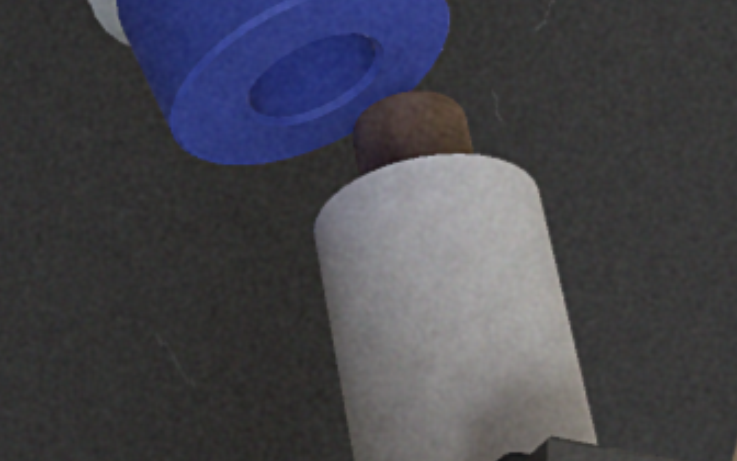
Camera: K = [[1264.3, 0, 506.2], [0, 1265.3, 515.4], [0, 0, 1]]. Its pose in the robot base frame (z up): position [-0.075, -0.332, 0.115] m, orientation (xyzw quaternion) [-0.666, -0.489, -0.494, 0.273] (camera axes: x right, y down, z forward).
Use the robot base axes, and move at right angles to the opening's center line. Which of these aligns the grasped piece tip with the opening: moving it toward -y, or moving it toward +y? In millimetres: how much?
12.7 mm -y
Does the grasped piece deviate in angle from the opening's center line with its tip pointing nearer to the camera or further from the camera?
further
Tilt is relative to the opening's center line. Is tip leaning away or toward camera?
away
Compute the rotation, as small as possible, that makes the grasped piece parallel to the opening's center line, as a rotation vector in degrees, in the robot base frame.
[-10, -6, 12]
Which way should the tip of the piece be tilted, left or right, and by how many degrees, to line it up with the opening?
Left, 13 degrees
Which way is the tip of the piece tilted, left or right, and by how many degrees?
Right, 13 degrees
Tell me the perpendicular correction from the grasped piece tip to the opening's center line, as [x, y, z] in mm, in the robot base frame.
[-3.4, -12.7, -1.0]
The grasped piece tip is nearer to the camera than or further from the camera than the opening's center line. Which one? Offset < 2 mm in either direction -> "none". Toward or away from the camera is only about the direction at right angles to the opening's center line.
further
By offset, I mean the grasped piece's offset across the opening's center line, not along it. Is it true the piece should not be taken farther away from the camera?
Yes
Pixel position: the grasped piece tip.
(408, 124)
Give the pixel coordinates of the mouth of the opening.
(315, 81)
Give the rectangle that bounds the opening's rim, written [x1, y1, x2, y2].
[251, 37, 378, 122]
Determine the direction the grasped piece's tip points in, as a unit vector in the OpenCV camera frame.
[-0.20, -0.94, 0.27]
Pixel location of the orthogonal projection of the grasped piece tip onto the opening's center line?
(323, 98)
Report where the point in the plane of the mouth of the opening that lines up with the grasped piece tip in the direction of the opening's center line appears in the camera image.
(400, 109)
